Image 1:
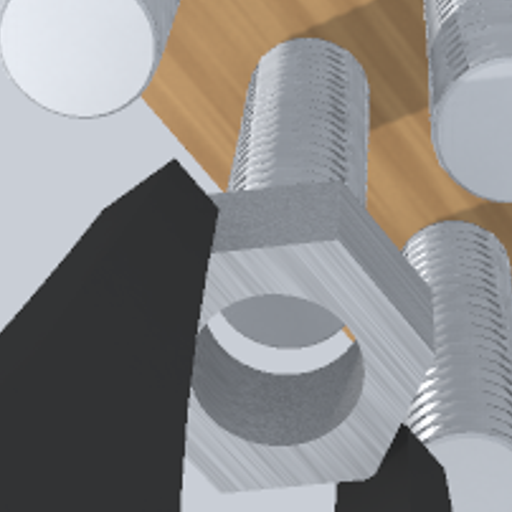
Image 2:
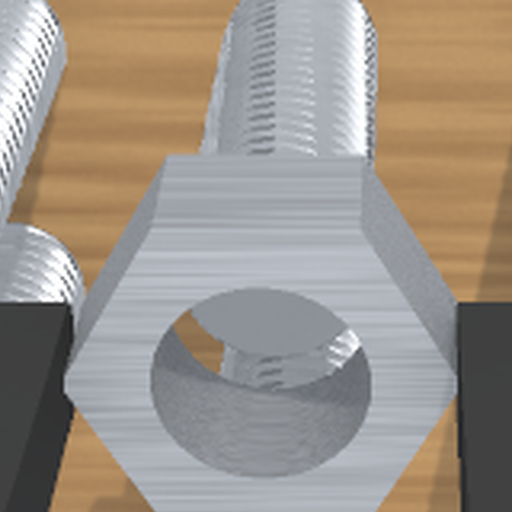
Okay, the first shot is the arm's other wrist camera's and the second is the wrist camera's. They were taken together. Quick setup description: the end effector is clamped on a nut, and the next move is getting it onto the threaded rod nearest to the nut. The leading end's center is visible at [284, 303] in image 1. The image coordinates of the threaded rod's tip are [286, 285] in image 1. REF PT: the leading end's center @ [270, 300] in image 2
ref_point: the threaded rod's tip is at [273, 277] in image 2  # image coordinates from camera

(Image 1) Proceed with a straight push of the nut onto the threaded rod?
Yes. It's lined up and straight, so slide it straight on.

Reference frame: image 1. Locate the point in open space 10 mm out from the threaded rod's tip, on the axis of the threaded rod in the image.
[280, 333]

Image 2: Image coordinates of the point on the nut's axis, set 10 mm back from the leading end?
[263, 361]

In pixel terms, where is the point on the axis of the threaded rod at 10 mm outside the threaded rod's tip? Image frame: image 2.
[266, 336]

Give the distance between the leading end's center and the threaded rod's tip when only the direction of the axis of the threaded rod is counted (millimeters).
4 mm

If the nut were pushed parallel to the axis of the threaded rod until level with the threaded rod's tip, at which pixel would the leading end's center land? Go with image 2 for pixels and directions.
[273, 277]

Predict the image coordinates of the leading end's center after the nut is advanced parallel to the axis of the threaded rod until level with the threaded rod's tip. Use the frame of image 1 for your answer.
[286, 285]
